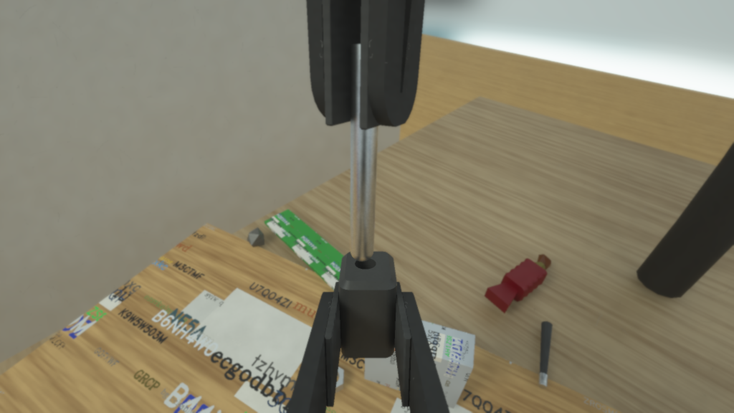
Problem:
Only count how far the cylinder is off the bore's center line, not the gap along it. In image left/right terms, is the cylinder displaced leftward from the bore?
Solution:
Yes
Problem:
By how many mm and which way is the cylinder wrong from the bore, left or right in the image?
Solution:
1.2 mm left
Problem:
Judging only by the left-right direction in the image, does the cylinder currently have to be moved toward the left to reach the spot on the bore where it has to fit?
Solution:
No
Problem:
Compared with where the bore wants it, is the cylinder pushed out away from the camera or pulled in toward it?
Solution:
Pulled in
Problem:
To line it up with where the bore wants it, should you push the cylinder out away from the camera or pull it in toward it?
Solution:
Push out
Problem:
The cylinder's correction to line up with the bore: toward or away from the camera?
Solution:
Away
